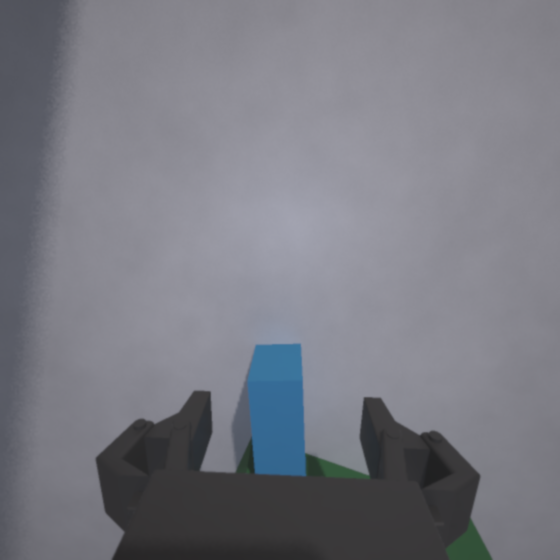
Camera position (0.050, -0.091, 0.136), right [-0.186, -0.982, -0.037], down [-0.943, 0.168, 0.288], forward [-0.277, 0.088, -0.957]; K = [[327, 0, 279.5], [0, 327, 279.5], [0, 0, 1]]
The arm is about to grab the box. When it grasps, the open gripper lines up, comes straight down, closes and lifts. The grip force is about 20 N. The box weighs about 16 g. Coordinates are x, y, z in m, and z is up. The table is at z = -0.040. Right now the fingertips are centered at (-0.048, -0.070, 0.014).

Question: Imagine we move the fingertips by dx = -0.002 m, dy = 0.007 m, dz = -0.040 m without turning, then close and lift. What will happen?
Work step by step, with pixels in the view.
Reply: Open fingertips: (216, 369) and (334, 374)
Their height above the table: 0.014 m
Way in: clear.
The fingers overlap it by 0.024 m from their tips.
Width at the pads: 0.028 m
Once gripped, the pads press on it head-on.
Weight: about 16 g
Center of mass: (279, 409), 0.024 m horizontally from the middle of where it's gripped
The pads can hold that.
Answer: It's held firmly, and lifts cleanly.

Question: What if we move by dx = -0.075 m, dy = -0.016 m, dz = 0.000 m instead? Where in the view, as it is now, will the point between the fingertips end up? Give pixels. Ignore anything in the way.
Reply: (344, 533)

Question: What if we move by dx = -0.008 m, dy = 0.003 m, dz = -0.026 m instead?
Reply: (284, 394)

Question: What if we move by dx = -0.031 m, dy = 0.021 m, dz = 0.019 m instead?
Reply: (250, 511)

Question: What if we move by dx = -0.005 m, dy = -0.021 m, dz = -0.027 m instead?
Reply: (328, 383)

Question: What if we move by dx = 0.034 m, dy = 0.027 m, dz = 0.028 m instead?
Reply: (188, 399)
